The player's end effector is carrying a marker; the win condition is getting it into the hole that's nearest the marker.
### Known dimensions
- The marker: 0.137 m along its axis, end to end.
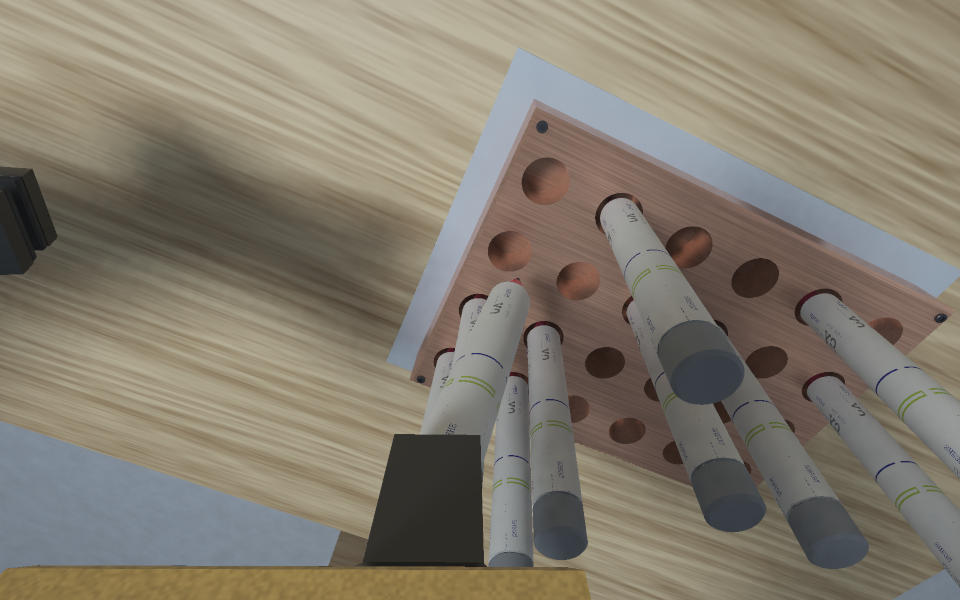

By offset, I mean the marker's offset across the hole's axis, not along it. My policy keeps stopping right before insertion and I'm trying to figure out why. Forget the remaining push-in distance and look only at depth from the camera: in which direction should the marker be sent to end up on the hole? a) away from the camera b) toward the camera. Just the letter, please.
b
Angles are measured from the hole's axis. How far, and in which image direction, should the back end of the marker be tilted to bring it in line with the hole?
8.5° to the right
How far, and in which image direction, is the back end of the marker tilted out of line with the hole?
8.5° to the left
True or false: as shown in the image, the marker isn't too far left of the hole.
True
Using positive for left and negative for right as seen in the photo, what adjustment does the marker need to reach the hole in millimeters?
+4 mm
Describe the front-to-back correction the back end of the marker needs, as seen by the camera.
Leaning away from the camera
